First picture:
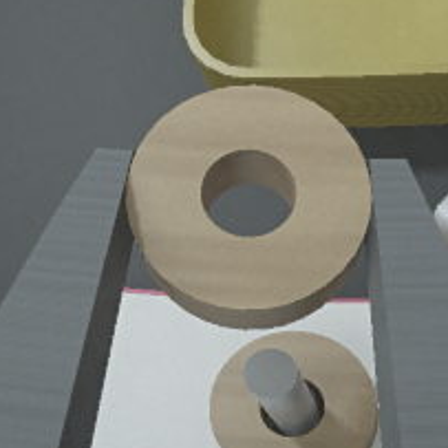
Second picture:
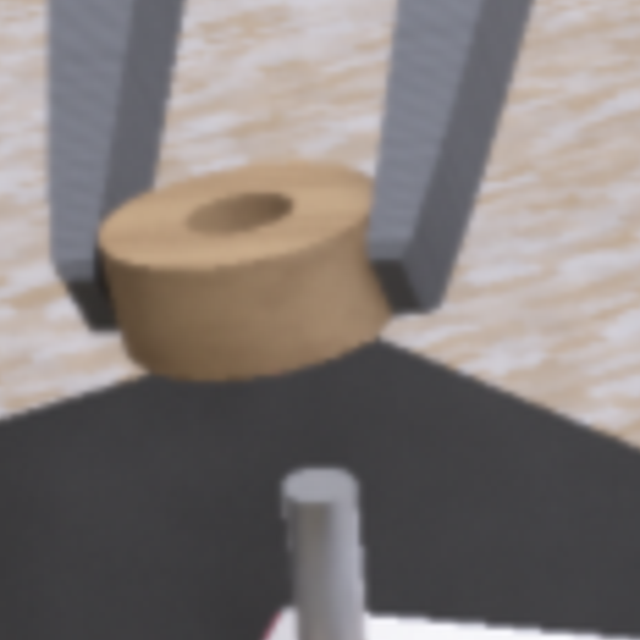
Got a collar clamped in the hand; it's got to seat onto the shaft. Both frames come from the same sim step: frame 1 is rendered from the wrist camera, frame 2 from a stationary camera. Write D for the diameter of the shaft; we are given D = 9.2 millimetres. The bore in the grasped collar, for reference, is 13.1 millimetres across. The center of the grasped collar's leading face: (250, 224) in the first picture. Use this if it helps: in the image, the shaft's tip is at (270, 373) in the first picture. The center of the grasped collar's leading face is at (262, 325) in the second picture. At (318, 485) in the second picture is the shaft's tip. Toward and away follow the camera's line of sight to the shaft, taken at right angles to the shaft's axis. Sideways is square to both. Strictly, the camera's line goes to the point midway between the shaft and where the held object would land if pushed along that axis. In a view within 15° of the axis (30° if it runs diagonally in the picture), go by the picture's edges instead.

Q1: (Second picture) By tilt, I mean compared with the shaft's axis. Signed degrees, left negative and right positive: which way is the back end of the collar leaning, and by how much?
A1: -6°
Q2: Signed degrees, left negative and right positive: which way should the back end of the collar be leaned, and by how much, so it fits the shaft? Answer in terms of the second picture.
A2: +6°
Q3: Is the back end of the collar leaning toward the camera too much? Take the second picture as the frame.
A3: No
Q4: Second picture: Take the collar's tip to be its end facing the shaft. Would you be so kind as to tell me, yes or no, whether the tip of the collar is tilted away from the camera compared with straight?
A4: No
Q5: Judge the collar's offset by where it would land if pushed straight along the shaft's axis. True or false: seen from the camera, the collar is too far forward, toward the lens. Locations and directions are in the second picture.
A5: True
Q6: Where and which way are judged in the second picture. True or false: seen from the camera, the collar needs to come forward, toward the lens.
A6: False
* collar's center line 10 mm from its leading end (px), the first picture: (249, 202)
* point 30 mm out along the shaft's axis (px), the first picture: (242, 329)
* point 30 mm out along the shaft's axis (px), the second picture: (300, 265)
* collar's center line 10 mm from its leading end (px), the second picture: (246, 244)
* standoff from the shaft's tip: 30.1 mm
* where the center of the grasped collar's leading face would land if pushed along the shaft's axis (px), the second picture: (283, 548)
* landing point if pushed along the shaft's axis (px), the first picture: (275, 284)
